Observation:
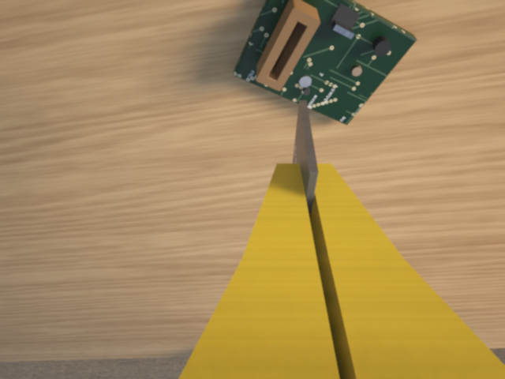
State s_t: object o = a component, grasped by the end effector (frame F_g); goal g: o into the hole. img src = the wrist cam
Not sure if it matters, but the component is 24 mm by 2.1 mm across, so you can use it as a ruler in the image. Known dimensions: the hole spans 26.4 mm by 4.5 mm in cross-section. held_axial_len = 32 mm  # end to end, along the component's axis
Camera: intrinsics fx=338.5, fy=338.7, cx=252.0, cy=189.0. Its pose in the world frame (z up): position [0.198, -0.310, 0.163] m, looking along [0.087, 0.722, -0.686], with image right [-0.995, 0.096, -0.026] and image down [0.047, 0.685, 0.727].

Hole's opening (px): (286, 53)
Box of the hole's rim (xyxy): [267, 21, 307, 80]
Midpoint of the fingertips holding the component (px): (301, 175)
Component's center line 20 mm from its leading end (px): (303, 176)
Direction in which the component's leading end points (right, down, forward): [0.03, -0.70, 0.71]
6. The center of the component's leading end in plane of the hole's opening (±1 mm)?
No
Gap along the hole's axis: 55.1 mm
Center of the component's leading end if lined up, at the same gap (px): (293, 132)
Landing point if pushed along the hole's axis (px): (290, 54)
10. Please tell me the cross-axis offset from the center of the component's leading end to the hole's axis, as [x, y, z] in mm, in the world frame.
[1.6, -0.8, 0.0]
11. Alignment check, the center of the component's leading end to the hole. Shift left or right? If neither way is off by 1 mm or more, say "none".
Left
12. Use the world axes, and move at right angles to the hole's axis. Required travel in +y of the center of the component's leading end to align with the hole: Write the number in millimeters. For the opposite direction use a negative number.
-0.8
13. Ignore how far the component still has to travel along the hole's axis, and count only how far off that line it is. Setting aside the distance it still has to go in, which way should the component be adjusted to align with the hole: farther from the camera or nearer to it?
Nearer
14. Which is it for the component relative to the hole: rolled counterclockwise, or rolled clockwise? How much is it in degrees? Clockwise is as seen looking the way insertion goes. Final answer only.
Counterclockwise, 25°
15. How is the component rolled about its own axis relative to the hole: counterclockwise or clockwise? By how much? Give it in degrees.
Counterclockwise, 25°
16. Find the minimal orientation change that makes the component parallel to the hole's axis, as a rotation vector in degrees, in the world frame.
[-2, 0, 0]
